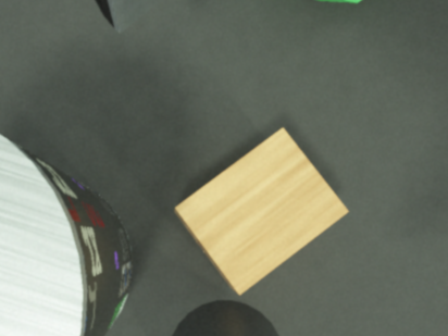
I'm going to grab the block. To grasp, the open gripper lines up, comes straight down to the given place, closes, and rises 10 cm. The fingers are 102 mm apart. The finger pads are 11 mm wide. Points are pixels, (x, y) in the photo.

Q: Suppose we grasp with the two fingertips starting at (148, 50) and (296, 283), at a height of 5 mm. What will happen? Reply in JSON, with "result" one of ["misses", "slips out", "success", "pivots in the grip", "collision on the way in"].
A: {"result": "success"}
